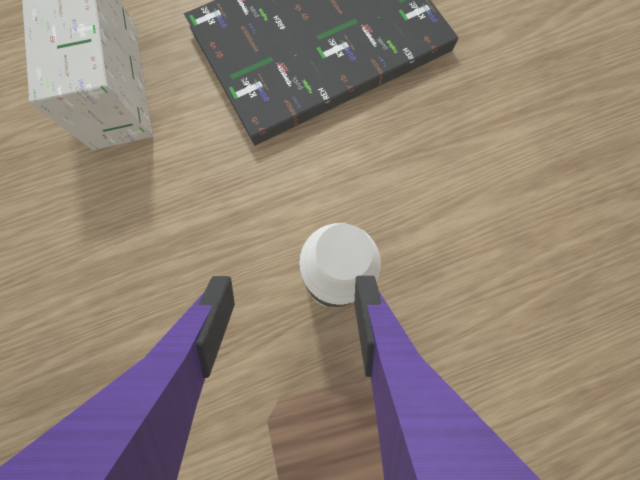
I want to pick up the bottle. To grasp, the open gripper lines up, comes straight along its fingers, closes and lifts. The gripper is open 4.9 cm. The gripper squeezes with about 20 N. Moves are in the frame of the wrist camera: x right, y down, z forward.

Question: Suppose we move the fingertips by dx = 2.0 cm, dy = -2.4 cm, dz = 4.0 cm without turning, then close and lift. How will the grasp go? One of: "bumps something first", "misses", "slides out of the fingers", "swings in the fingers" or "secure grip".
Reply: secure grip

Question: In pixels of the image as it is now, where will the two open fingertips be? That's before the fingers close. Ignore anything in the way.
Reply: [292, 233] and [386, 233]

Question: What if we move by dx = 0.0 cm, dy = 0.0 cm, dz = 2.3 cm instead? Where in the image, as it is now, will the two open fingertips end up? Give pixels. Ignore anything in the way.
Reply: [245, 283] and [349, 283]

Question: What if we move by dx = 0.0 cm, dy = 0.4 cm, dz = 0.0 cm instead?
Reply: [233, 300] and [354, 299]

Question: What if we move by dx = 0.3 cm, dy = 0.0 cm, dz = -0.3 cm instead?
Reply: [238, 292] and [362, 291]

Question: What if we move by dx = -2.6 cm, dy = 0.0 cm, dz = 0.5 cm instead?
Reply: [173, 289] and [290, 288]

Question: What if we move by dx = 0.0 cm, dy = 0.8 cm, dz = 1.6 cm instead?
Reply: [242, 302] and [351, 302]

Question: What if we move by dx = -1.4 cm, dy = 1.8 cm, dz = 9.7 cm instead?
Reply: [249, 295] and [320, 294]

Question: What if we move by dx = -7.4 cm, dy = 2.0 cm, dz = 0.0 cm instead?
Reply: [49, 341] and [170, 340]
